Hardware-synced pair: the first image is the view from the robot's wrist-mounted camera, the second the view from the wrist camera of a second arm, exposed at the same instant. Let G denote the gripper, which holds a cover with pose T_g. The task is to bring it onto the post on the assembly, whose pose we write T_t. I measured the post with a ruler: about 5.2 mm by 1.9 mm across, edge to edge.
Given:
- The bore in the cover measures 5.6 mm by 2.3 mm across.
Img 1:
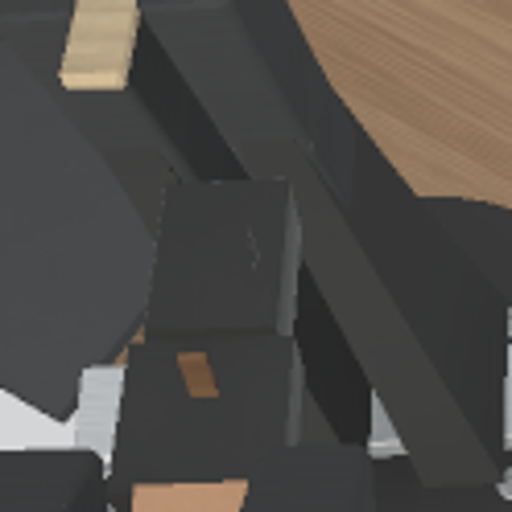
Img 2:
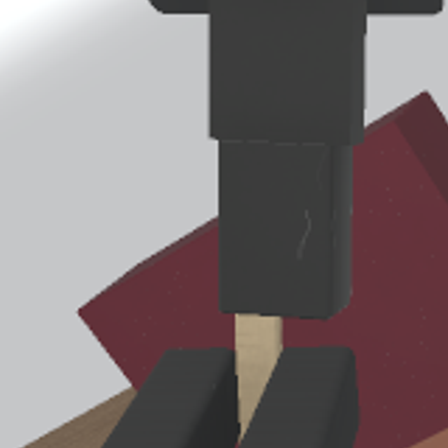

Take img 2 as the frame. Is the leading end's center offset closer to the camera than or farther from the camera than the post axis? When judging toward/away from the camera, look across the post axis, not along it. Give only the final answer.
closer
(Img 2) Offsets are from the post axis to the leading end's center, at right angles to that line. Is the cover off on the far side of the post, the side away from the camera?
No
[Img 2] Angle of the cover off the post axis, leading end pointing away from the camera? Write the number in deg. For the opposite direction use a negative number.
-1
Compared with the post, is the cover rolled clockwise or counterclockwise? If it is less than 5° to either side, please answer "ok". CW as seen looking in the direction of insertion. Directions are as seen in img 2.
ok
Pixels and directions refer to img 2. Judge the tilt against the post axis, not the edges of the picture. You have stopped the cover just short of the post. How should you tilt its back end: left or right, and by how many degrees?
Left, 2°
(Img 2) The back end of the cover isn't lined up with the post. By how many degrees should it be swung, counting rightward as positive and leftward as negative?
-2°
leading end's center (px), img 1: [234, 206]
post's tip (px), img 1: [91, 84]
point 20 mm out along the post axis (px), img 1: [50, 273]
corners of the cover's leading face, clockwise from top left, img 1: [163, 180], [289, 176], [302, 231], [182, 236]
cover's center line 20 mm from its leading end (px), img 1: [214, 384]
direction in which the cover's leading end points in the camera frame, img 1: [-0.05, -0.81, 0.59]
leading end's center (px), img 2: [286, 309]
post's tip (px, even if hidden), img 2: [256, 277]
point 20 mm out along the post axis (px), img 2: [250, 105]
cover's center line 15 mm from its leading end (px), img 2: [287, 161]
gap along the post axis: 0 mm
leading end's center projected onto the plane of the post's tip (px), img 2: [286, 312]
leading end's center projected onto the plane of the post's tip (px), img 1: [235, 203]
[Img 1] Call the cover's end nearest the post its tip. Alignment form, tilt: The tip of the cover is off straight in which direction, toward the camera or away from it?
The tip is off straight by 2° away from the camera.
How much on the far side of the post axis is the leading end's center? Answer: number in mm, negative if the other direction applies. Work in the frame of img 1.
13
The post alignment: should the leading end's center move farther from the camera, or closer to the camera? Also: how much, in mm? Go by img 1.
13 mm closer
